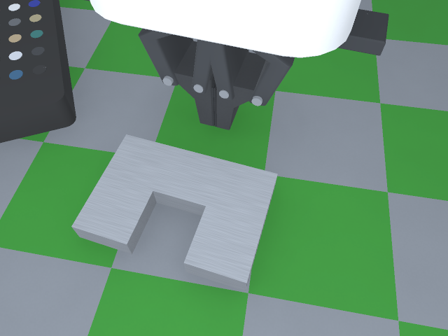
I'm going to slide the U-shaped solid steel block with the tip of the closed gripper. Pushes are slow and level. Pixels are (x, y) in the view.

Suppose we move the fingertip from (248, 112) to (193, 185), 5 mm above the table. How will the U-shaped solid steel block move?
It slides along with almost no turn.
